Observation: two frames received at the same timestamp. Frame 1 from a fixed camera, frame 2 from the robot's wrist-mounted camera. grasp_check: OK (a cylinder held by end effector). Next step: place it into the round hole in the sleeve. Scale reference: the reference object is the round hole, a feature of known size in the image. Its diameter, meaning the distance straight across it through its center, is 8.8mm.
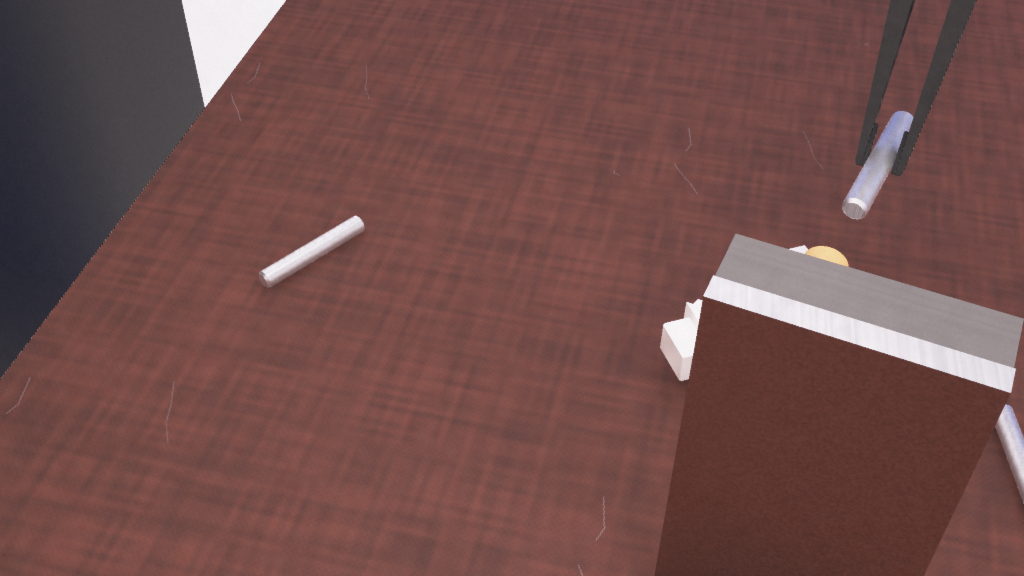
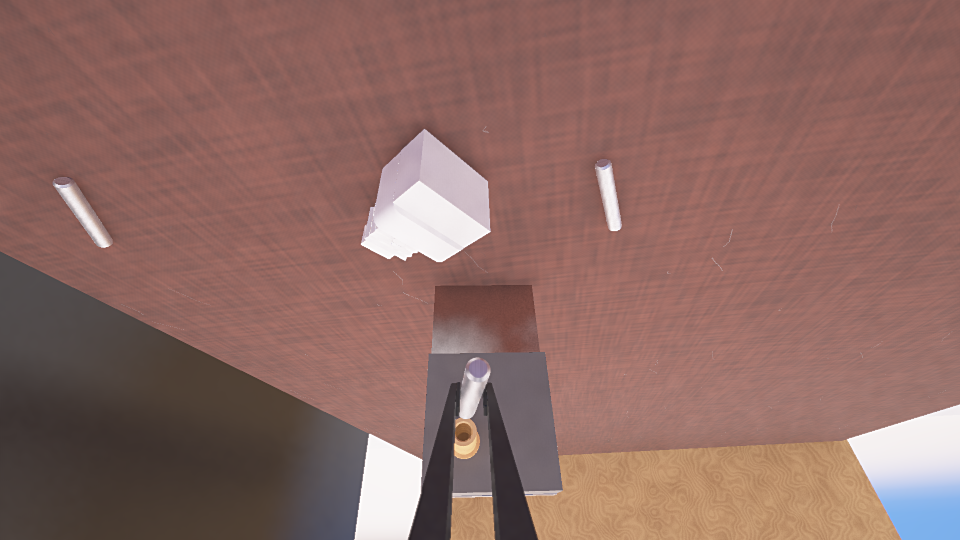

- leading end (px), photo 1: (853, 210)
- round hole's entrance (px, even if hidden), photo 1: (825, 264)
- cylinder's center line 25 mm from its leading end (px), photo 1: (876, 168)
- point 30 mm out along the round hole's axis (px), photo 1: (847, 207)
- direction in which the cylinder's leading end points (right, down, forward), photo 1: [-0.50, 0.62, -0.61]
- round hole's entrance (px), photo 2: (463, 431)
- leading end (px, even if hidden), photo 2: (465, 409)
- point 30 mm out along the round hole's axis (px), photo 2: (461, 417)
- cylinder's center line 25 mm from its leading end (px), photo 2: (470, 394)
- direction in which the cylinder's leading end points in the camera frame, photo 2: [-0.10, 0.55, 0.83]
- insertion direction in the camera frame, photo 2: [-0.02, 0.57, 0.82]
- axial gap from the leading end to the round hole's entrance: 32.4 mm
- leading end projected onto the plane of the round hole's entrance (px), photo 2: (466, 426)
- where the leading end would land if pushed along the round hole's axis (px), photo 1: (829, 272)

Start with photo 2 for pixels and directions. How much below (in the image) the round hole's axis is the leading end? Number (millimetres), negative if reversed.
-2.7

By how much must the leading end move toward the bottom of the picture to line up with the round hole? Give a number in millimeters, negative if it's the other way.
2.7

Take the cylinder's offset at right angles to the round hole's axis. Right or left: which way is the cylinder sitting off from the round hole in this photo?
right

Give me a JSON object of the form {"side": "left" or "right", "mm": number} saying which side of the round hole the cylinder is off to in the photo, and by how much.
{"side": "right", "mm": 1.8}

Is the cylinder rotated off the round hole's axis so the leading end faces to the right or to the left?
left

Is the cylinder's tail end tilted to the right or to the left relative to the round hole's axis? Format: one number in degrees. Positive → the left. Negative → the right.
-5

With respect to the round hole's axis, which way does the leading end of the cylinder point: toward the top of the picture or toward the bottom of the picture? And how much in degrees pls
1 deg up

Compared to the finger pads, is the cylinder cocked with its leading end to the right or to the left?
left
